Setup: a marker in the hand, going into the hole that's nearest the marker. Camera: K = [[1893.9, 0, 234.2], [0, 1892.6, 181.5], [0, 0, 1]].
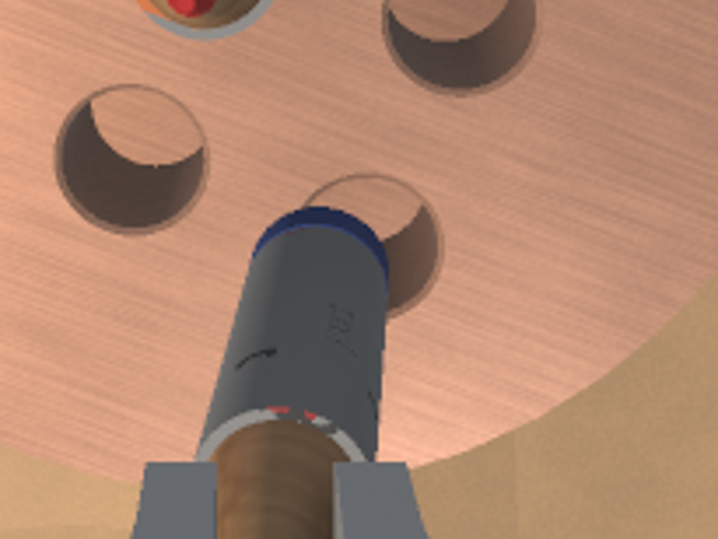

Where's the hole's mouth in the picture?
(366, 248)
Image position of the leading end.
(320, 270)
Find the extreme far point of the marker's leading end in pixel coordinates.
(321, 327)
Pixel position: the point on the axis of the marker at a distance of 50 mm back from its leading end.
(291, 433)
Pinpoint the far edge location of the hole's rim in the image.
(367, 316)
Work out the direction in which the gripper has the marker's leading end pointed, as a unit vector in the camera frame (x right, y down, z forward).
[0.10, -0.29, 0.95]
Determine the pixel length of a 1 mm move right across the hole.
7.6
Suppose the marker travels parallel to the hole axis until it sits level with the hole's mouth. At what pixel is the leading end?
(320, 247)
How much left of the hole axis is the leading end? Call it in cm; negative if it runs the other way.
0.61
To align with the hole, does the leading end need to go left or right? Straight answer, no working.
Right
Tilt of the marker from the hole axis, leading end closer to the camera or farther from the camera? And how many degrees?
Closer, 1.4 deg
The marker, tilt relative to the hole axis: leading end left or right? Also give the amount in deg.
Right, 3.0 deg
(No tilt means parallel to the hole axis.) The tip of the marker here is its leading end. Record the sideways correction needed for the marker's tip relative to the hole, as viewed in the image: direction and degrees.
Left, 3.0°
